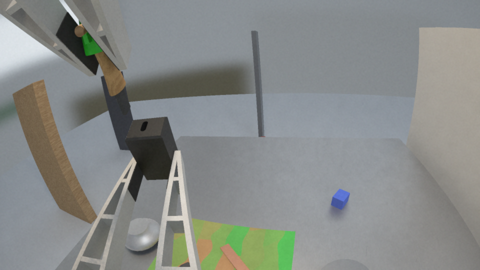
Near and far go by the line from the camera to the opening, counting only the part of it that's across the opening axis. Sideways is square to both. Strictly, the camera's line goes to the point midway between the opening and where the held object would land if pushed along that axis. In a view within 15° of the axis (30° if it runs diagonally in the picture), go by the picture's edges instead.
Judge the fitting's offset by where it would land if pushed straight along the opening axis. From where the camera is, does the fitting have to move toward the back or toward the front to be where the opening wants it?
back

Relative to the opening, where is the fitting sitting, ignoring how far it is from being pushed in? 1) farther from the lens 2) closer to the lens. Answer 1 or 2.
2

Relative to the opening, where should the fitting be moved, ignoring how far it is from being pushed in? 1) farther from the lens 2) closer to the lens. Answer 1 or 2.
1

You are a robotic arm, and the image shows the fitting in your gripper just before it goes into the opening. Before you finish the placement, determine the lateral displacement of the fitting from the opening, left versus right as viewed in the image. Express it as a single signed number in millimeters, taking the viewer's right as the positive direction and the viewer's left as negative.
-6.4 mm
